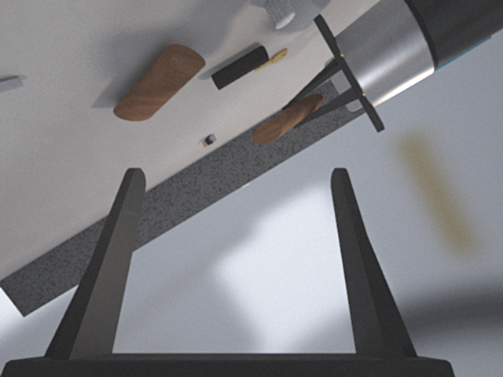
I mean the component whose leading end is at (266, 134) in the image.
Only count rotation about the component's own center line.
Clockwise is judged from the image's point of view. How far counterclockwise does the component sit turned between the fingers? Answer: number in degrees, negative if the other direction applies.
-4
